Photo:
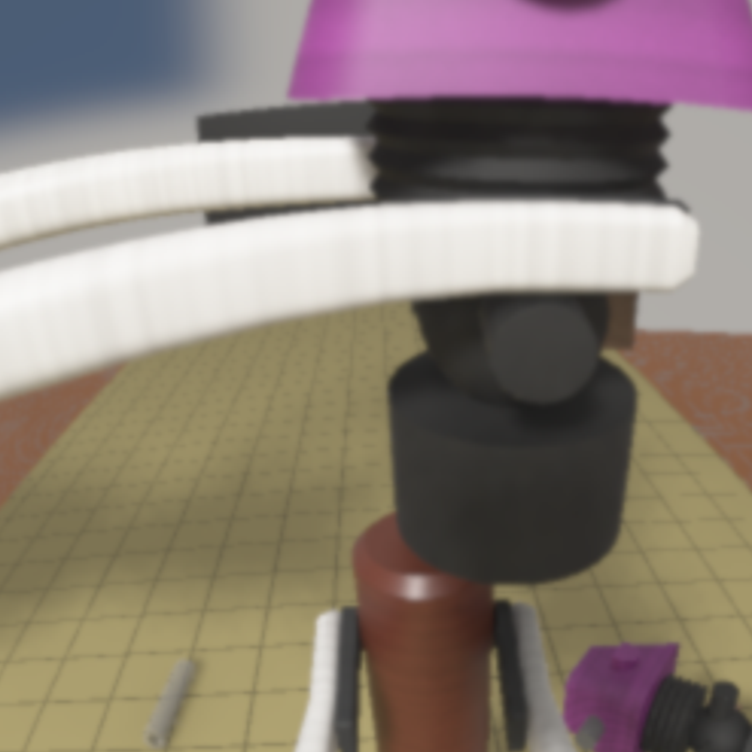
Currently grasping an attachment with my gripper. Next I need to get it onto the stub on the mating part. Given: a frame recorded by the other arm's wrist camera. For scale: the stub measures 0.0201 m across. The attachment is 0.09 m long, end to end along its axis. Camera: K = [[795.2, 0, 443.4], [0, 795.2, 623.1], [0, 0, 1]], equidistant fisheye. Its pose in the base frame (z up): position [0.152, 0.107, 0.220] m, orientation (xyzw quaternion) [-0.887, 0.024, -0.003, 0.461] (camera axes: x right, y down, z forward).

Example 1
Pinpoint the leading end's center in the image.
(508, 514)
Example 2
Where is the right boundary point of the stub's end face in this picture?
(481, 538)
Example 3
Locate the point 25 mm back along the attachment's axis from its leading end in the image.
(514, 347)
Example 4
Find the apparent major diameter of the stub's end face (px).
116
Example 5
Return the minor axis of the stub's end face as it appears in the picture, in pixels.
70
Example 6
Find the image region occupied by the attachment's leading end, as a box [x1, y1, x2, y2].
[397, 456, 620, 588]
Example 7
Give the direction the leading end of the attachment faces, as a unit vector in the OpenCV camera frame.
[0.02, 0.73, 0.69]
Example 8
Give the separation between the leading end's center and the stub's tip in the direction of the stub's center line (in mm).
2
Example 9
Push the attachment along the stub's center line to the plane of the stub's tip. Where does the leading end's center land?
(508, 528)
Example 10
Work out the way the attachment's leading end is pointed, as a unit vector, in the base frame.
[0.01, 0.14, -0.99]
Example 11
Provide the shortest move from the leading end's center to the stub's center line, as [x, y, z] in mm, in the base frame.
[-12.0, -1.6, -0.3]
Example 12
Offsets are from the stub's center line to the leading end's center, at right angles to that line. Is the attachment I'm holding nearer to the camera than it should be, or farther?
It's farther than it should be.
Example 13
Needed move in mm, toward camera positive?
2 mm
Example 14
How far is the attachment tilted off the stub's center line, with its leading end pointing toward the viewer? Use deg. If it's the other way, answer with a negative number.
0
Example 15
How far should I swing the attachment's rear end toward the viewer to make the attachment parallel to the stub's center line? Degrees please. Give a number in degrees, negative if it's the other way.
0
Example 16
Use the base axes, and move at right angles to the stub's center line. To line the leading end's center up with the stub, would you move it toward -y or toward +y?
-y
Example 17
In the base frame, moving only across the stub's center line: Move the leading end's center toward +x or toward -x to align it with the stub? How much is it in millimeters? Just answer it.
12 mm -x
